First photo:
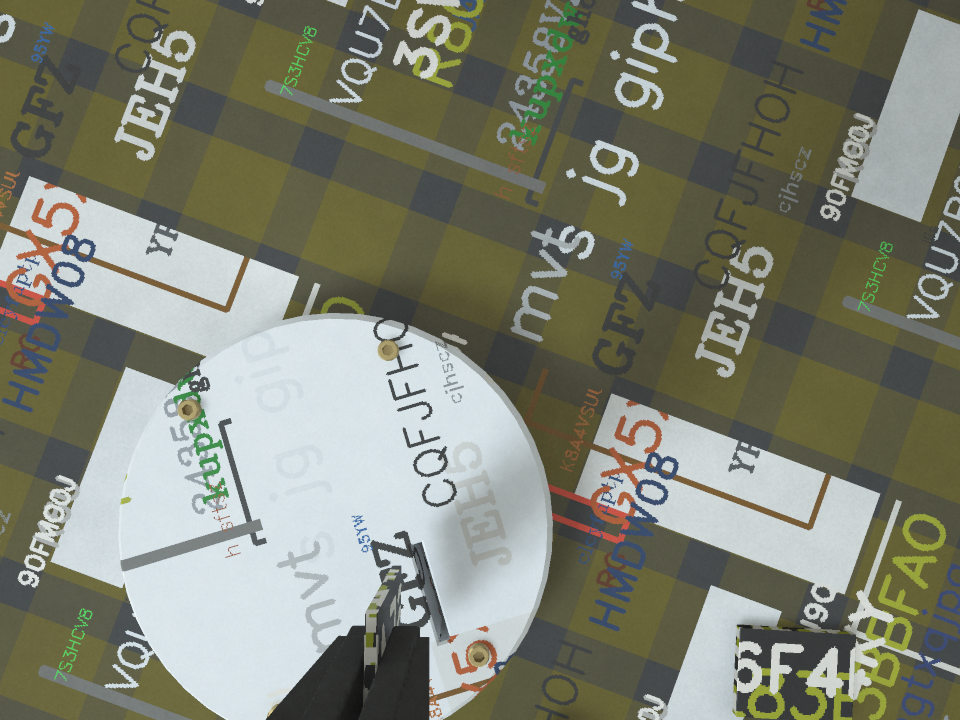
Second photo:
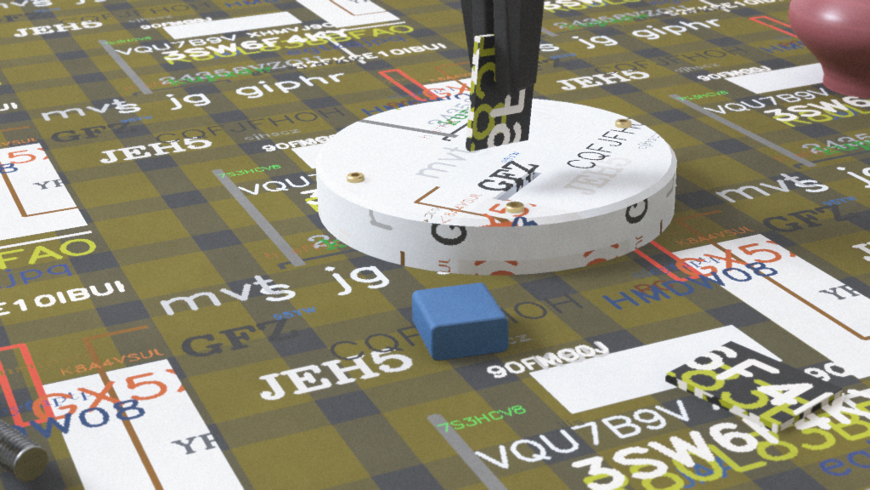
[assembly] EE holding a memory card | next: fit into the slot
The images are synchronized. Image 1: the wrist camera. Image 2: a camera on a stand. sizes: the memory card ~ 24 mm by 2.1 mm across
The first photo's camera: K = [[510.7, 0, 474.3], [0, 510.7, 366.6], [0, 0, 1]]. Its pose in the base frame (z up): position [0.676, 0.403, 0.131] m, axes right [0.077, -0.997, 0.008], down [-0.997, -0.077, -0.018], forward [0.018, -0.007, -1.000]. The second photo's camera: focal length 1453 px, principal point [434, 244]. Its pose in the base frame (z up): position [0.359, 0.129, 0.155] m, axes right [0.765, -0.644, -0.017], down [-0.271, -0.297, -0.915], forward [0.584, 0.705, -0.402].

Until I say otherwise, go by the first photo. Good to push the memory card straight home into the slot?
Not yet. Tilt the memory card's back end 6.8 degrees away from the camera, pivoting on its leading end. Twist it 16.7 degrees counterclockwise, as seen from its back end. Move the memory card 6.2 mm right and 3.4 mm toward the camera. Then slide it straight in.
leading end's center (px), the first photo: [396, 620]
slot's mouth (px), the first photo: [430, 592]
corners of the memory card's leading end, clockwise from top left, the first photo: [392, 565], [401, 565], [399, 678], [390, 678]
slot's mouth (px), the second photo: [519, 184]
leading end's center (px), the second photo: [497, 145]
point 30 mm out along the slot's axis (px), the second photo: [519, 82]
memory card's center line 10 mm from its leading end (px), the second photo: [500, 110]
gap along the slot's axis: 10.5 mm
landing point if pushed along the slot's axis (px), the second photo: [497, 180]
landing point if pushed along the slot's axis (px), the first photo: [402, 600]

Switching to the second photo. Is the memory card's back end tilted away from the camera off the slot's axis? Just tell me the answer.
yes

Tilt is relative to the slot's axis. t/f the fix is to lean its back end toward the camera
true

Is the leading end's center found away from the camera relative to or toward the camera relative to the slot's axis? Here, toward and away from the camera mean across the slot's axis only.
away

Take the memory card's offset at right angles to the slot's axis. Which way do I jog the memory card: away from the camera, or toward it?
toward
